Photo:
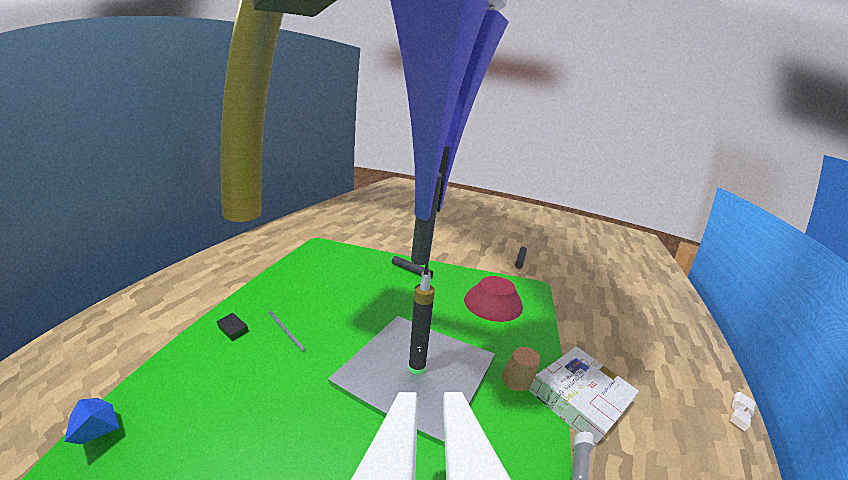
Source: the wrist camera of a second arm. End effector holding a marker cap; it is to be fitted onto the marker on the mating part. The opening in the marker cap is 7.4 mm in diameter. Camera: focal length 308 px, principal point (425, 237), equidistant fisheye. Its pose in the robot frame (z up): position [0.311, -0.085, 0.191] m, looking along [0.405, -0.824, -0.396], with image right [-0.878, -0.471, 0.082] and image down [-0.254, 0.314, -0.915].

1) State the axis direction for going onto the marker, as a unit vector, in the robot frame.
[0.00, 0.00, -1.00]
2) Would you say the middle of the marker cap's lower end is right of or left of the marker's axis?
Left
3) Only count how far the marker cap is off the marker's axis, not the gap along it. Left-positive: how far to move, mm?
-4.6 mm
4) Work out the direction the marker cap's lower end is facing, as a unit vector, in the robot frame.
[0.10, -0.10, -0.99]
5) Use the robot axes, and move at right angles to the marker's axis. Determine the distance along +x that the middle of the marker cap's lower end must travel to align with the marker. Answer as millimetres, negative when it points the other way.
-4.9
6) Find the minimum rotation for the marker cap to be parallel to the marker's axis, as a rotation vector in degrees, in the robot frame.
[6, 5, 0]
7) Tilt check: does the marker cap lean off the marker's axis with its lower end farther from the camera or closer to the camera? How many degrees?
Farther, 8°
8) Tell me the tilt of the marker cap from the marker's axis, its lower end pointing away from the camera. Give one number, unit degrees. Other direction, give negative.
8
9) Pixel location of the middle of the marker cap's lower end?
(420, 259)
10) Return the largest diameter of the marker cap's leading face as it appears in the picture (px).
18 px
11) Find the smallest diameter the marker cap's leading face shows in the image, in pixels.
11 px
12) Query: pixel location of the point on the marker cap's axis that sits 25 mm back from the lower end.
(424, 224)
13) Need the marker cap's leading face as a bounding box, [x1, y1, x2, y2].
[410, 254, 429, 265]
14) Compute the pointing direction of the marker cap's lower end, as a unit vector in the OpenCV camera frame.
[-0.12, 0.85, 0.51]
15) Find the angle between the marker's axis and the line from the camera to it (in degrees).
62°
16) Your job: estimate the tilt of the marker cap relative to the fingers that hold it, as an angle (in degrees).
0°
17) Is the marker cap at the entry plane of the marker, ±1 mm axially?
Yes
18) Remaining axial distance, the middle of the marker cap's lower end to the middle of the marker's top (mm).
0.9 mm
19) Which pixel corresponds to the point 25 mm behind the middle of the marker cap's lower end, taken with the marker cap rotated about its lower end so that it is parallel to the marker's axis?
(423, 222)
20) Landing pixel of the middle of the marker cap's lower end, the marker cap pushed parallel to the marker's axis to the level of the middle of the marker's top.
(419, 261)
